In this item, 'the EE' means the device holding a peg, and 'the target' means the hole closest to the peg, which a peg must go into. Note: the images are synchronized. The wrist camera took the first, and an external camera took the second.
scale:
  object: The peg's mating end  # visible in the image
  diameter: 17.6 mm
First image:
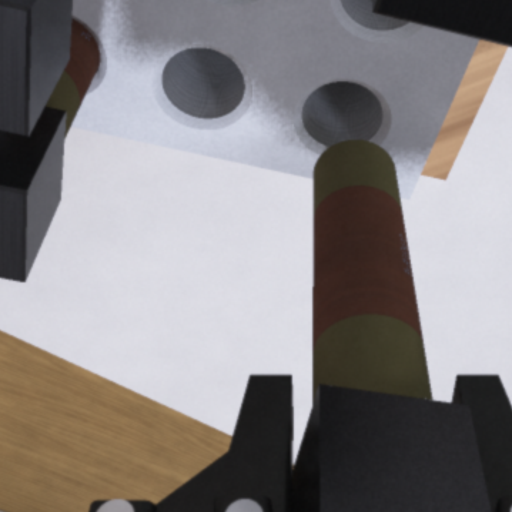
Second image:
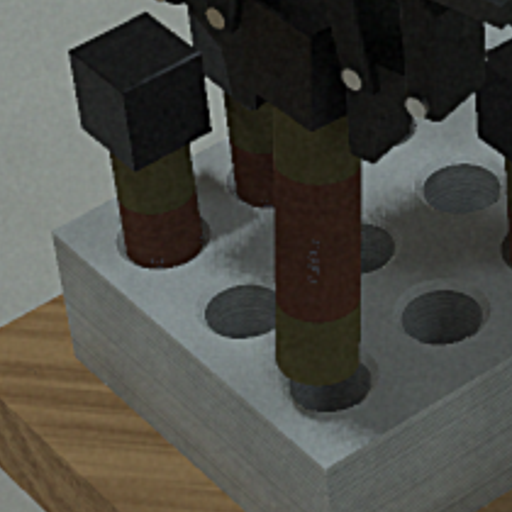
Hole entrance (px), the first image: (342, 120)
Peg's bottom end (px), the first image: (354, 175)
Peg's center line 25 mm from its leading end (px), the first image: (360, 249)
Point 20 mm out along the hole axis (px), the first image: (341, 178)
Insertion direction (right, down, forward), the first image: [0.03, -0.64, 0.77]
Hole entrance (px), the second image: (329, 377)
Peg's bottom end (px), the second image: (317, 358)
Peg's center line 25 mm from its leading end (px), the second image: (317, 264)
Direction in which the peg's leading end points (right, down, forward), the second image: [-0.03, 0.78, 0.63]
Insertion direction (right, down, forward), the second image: [0.05, 0.74, 0.67]
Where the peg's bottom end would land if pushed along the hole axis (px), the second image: (322, 398)
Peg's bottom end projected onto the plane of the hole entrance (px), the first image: (353, 143)
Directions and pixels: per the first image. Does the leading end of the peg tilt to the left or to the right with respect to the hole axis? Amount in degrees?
1.9° left
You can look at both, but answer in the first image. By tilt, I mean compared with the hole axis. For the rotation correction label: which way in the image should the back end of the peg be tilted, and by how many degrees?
Left, 1.9°
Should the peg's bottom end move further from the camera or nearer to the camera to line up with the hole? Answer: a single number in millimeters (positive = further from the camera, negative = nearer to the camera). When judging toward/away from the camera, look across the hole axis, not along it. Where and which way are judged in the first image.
-6
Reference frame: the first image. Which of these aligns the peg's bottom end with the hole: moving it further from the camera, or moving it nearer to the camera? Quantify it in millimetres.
6 mm nearer
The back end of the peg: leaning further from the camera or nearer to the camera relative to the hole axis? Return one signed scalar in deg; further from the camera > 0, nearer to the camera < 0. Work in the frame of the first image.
-5.4
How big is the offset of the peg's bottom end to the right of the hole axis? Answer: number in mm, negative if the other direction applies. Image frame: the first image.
+3
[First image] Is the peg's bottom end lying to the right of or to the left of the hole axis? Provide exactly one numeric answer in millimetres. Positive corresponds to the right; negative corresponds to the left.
+3
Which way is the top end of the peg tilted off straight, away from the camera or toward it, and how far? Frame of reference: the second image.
Away from the camera, 2.8 degrees
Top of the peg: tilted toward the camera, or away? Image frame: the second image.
Away
